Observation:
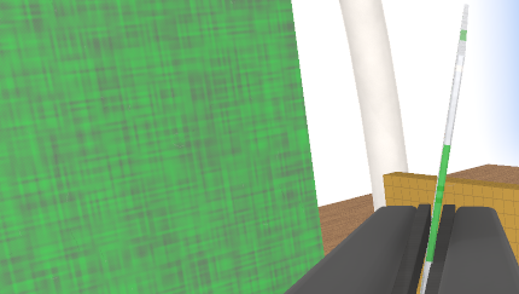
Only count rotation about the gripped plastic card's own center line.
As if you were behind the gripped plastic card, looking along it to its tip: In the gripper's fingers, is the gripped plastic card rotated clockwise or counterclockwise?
clockwise
